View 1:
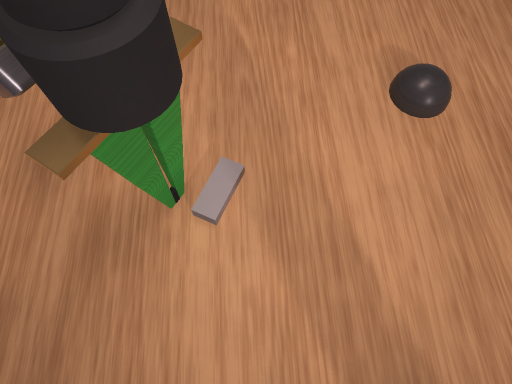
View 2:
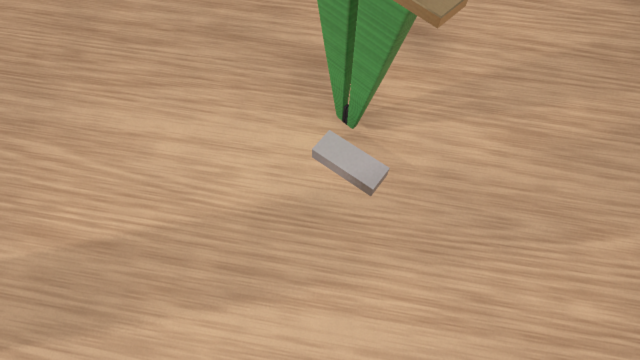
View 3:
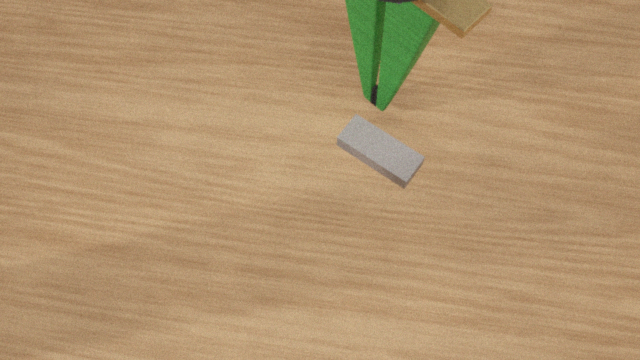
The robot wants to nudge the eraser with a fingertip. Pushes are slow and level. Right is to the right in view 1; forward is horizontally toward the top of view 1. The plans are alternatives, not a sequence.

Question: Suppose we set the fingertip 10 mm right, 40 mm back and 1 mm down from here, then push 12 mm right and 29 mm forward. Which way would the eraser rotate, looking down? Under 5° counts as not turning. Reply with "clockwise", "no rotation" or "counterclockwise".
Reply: no rotation

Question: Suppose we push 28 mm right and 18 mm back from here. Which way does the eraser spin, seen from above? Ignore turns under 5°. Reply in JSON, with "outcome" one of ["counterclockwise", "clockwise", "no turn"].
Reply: {"outcome": "counterclockwise"}

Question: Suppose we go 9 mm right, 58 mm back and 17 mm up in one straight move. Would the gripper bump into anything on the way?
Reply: No.

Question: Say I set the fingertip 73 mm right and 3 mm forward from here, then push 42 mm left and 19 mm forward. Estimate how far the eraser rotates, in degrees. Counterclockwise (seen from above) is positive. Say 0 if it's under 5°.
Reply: 26

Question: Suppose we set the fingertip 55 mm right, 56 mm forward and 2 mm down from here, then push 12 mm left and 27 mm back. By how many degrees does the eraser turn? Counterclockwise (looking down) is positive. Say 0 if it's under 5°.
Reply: 0

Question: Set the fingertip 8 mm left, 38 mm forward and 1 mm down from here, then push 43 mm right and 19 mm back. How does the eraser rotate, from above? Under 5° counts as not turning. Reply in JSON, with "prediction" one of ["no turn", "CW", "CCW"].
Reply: {"prediction": "CW"}

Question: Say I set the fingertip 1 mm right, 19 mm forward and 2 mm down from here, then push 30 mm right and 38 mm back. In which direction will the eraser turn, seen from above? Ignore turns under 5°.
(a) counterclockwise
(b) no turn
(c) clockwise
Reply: a

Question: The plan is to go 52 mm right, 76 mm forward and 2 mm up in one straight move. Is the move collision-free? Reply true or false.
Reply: true

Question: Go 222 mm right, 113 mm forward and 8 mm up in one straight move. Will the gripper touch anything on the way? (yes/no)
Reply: yes

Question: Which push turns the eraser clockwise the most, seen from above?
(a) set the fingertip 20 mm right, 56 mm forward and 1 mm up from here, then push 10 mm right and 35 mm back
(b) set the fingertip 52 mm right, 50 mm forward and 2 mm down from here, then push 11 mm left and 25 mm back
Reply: (a)

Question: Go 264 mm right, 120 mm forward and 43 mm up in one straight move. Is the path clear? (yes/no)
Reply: no

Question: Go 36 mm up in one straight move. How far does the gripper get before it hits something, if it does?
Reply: All the way
